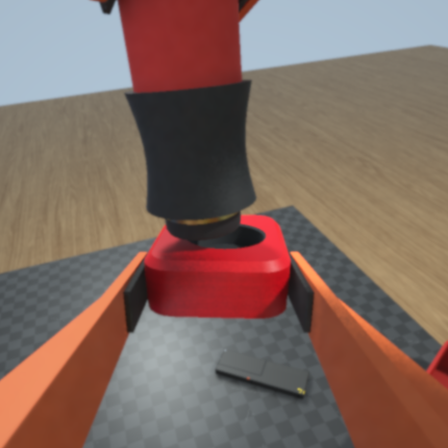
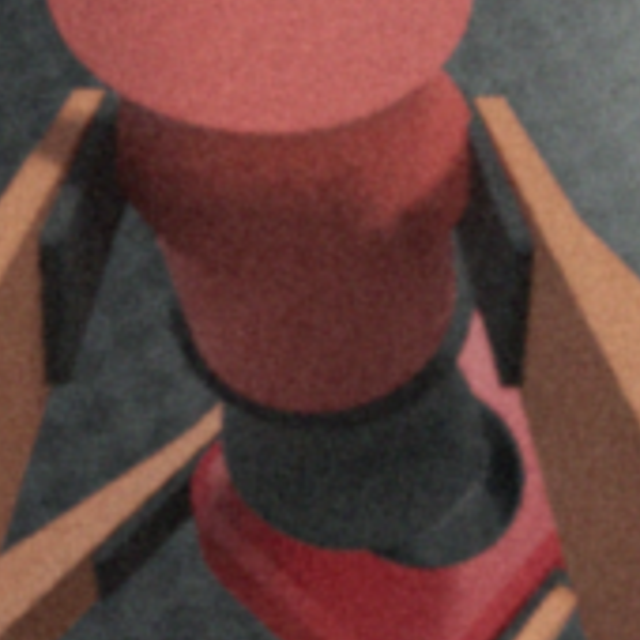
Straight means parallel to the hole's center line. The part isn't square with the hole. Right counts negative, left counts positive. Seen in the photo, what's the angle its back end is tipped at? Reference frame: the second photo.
6°
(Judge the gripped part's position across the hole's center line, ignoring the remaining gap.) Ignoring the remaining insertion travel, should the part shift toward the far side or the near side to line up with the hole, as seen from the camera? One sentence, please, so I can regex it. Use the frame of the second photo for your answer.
It should shift toward the far side.
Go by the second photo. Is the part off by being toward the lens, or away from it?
Toward the lens, 1.2 mm.
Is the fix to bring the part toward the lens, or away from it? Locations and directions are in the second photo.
Away from the lens, 1.2 mm.
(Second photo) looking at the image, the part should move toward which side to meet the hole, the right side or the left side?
the right side
